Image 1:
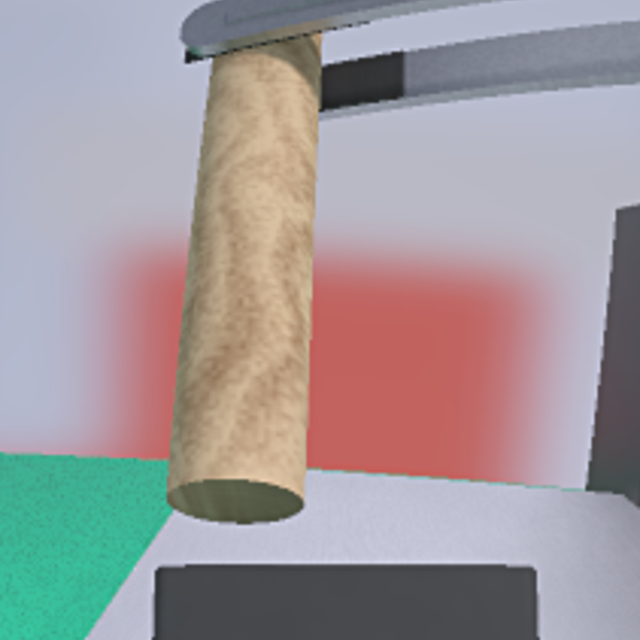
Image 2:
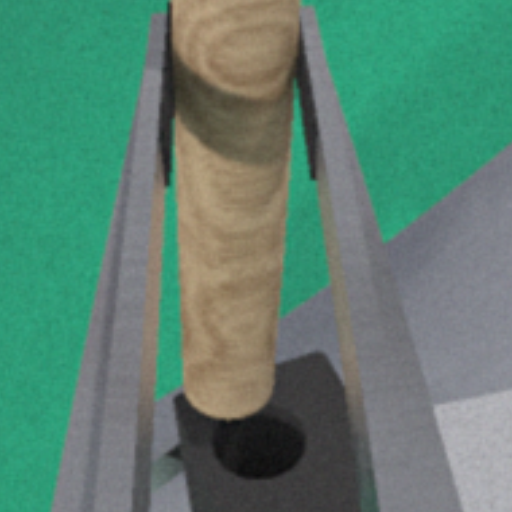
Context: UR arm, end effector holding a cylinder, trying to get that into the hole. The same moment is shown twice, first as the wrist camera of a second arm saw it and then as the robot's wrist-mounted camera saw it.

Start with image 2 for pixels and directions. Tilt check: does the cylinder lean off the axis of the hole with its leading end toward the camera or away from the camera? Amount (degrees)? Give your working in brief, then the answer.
If it were straight, the cylinder would be seen about 36° from end-on
It's seen about 36° from end-on
Its tail end leans 36 - 36 = 0°
Answer: 0°

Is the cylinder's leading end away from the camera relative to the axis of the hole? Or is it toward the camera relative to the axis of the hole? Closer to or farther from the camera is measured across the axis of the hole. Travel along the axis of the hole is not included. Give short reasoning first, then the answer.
Image 2: leading end at (228, 382), hole at (259, 440)
Image 1: leading end at (235, 502), hole at (309, 586)
Let g be the gap along the axis, d the offset away from image 2's camera, and s the offset to the right in image 2
s ≈ -5.3 mm
In image 2 it looks 11.6 mm out along the axis: 0.53 g + 0.85 d + 0.02 s = 11.6
In image 1 it looks 10.0 mm out along the axis: 0.98 g - 0.07 d - 0.18 s = 10.0
Solving: g = 9.8 mm, d = 7.7 mm
Answer: away

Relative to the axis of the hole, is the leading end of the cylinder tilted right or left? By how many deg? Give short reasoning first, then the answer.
Leading end at (228, 382)
50 mm back along its center line: (232, 189)
If it were straight, that would be at (214, 189)
The difference has a component of 18.2 px right
At about 6.64 px/mm, that's 18.2 / 6.64 = 2.7 mm
Its tail end leans asin(2.7 / 50) = 3° that way, so its leading end points left
Answer: 3° left
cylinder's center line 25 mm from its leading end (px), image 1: (246, 322)
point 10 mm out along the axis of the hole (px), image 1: (310, 506)
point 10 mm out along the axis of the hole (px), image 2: (258, 413)
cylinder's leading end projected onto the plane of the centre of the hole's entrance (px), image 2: (230, 410)
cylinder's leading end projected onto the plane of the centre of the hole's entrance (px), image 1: (233, 582)
